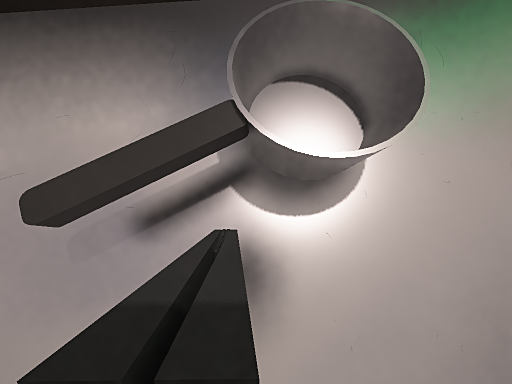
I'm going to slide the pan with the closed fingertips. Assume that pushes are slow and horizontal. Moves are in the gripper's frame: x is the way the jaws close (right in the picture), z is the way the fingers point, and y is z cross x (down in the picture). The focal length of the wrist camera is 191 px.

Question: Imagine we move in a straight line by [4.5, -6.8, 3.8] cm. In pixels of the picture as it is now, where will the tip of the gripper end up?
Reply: [295, 120]

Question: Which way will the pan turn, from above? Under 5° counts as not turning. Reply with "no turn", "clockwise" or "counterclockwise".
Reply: no turn

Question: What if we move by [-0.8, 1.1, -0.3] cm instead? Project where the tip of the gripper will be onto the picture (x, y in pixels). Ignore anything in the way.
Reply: [213, 257]

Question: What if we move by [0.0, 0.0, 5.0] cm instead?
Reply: [235, 209]

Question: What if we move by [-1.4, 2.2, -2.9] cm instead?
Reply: [189, 313]
